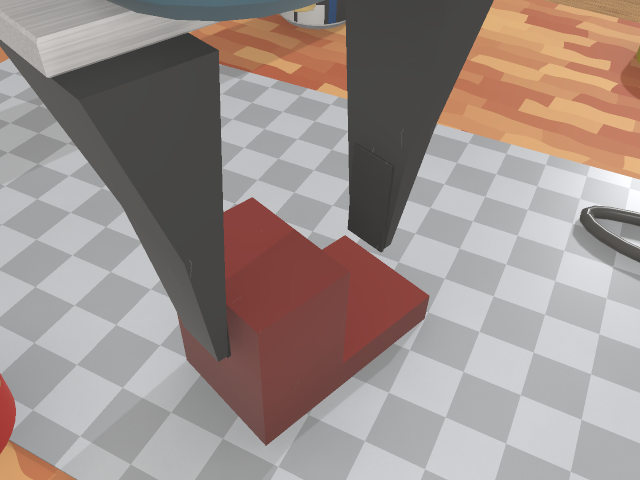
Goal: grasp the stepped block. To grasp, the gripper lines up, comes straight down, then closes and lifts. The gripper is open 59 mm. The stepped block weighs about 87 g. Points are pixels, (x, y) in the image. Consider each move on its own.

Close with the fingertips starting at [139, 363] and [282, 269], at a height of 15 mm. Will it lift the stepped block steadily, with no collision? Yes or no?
Yes

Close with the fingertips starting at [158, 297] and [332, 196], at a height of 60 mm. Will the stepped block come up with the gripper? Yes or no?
No

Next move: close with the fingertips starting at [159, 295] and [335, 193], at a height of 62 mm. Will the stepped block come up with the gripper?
No
